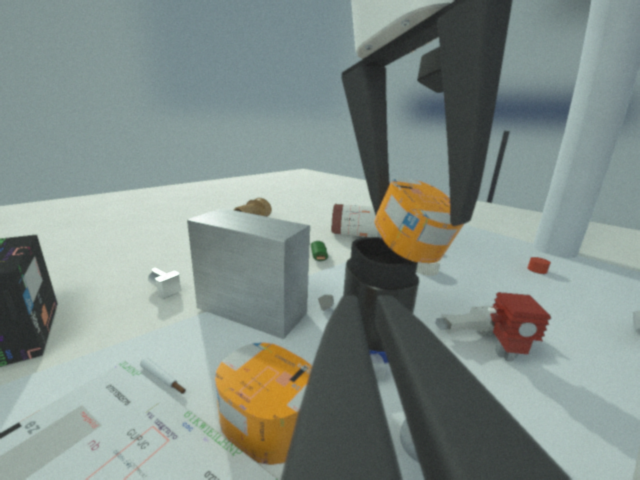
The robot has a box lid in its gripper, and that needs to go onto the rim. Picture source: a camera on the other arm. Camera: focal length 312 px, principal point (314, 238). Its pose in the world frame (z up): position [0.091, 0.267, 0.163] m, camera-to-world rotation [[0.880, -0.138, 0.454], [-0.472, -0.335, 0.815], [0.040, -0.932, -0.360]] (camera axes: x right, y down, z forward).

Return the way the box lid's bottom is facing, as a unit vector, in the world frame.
[-0.07, 0.33, -0.94]
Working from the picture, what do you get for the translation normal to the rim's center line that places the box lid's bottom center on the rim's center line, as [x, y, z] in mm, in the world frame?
[-17.6, 5.0, 0.0]
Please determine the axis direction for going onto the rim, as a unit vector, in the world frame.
[0.00, 0.00, -1.00]
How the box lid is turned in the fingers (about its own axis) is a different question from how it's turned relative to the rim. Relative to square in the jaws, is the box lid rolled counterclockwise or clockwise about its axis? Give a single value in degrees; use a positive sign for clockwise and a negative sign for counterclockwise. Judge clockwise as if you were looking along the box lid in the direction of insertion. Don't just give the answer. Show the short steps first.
Across its bottom, its midline runs from (380, 235) to (432, 238)
Square in the fingers, that would run from (383, 239) to (428, 234)
So it's rolled about 12° clockwise
Answer: 12
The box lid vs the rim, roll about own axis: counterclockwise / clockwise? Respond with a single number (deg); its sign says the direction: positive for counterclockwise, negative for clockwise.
2
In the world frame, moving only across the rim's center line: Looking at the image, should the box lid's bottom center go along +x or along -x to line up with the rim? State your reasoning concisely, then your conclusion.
Move right ≈ -16.0 mm, along [0.71, -0.70, 0.00]
Move farther from the camera ≈ -8.8 mm, along [0.70, 0.71, 0.00]
x: -16.0 × 0.71 + -8.8 × 0.7 = -17.5 mm
Answer: -x
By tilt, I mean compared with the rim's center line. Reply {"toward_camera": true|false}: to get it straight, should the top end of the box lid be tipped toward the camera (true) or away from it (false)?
{"toward_camera": false}
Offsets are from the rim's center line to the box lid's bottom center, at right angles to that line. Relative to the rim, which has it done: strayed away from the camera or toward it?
away
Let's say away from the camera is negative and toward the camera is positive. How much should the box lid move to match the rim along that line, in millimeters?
+8.8 mm
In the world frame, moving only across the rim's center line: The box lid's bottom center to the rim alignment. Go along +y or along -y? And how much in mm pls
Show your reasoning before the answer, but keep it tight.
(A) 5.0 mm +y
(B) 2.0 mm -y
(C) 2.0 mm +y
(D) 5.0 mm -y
Move right ≈ -16.0 mm, along [0.71, -0.70, 0.00]
Move farther from the camera ≈ -8.8 mm, along [0.70, 0.71, 0.00]
y: -16.0 × -0.7 + -8.8 × 0.71 = 5.0 mm
Answer: A
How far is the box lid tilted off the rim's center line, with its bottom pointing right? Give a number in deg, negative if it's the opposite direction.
-16
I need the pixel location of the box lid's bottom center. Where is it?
(407, 236)
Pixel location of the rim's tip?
(383, 250)
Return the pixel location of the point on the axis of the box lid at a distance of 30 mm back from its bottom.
(425, 204)
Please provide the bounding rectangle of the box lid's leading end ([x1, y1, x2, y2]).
[374, 214, 442, 263]
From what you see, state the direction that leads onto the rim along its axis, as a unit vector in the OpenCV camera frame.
[-0.04, 0.93, 0.36]
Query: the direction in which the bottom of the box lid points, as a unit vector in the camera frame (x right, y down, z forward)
[-0.25, 0.78, 0.58]
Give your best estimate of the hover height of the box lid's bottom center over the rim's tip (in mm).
10.1 mm
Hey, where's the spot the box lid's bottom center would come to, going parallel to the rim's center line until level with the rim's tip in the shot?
(405, 248)
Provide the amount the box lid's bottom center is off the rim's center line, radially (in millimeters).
18.3 mm
